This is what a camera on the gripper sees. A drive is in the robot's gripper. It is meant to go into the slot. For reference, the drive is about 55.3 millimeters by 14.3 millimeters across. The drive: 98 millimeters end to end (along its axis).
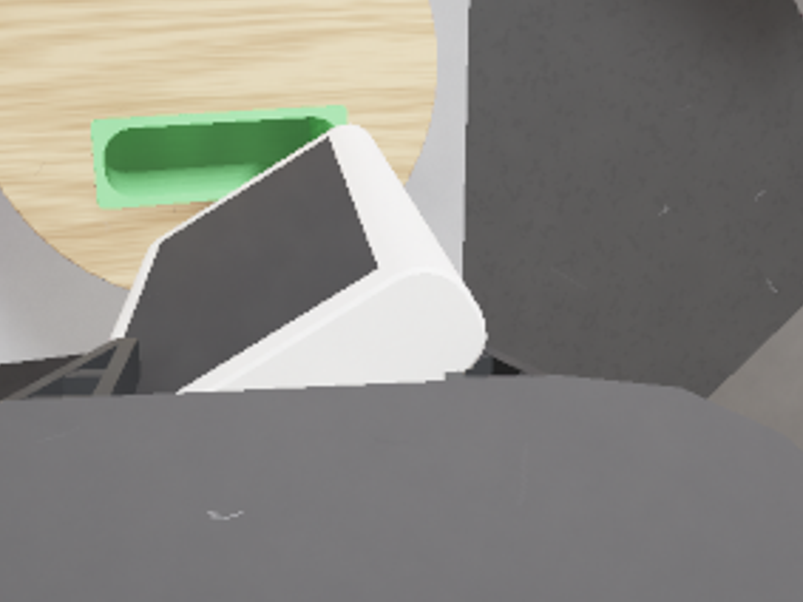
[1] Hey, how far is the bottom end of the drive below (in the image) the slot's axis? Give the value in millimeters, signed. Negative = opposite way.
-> 5.3
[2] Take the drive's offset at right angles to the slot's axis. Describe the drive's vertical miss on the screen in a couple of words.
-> Too far down
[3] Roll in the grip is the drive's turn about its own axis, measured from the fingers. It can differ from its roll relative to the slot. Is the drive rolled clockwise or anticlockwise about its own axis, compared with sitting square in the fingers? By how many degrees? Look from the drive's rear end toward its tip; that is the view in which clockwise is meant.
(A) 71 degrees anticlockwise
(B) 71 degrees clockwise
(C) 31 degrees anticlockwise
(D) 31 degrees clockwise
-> C
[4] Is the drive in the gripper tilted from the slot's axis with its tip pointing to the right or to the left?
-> Right
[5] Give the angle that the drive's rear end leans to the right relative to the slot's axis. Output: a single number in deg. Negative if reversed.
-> -12
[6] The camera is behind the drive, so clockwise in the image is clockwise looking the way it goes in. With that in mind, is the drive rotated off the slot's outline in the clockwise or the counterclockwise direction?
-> It's rotated off in the counterclockwise direction.
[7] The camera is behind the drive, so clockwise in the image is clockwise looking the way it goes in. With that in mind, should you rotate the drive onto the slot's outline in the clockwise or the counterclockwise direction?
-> Rotate it in the clockwise direction.
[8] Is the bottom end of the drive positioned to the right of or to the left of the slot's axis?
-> Right
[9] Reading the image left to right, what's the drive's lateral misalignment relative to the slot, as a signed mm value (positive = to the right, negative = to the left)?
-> +1.8 mm
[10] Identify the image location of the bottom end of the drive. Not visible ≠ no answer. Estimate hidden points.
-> (263,211)
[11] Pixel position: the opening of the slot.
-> (225,156)
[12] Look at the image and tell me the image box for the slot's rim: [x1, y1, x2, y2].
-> [103, 117, 339, 196]
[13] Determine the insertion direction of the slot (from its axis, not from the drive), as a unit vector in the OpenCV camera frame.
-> [-0.28, -0.26, 0.92]
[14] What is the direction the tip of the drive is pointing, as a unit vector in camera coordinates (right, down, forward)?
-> [-0.08, -0.27, 0.96]
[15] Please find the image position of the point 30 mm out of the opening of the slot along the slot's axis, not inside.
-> (249,182)
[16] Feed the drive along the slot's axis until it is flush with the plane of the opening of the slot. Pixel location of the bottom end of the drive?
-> (233,177)
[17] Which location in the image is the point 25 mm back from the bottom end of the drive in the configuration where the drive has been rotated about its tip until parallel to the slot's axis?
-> (291,244)
